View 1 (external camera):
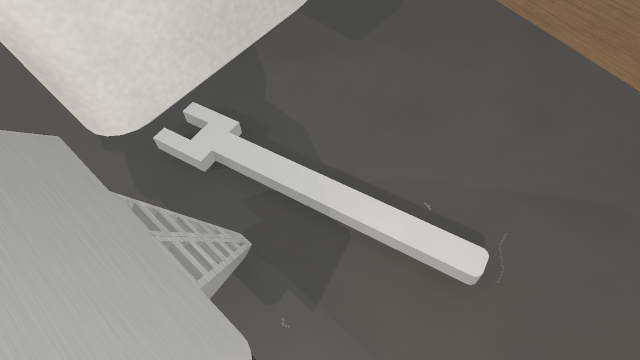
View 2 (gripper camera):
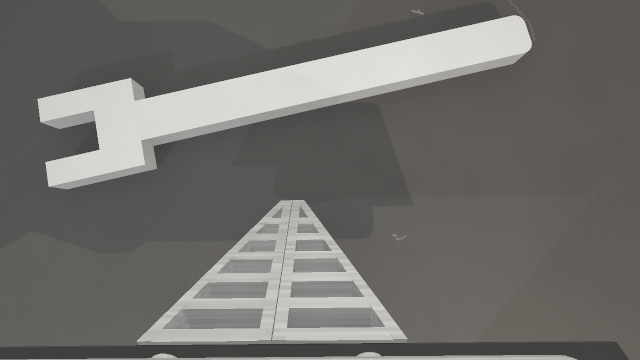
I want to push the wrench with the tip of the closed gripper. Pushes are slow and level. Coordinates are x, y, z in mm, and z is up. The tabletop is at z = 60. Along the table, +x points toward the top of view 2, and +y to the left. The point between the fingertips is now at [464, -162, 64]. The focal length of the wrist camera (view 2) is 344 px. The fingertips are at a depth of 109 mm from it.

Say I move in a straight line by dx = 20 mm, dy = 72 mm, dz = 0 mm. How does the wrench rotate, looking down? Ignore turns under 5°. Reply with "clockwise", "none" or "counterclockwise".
clockwise

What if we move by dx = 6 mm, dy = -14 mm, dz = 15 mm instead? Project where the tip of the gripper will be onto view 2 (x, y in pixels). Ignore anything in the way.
[337, 181]
